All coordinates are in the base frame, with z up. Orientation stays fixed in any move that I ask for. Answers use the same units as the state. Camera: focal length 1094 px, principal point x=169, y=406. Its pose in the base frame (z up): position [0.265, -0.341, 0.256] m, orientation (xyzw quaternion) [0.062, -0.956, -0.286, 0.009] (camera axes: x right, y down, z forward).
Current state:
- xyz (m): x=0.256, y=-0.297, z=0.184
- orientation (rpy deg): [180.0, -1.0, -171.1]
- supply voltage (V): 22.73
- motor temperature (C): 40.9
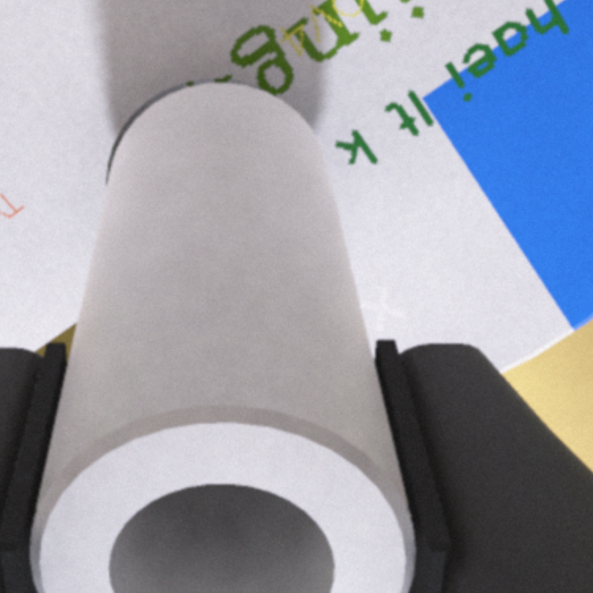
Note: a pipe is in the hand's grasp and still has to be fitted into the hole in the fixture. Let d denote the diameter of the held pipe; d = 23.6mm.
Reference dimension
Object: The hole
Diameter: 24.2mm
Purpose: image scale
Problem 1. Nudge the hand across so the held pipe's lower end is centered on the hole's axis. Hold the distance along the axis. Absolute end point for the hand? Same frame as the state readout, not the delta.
x=0.256, y=-0.295, z=0.184
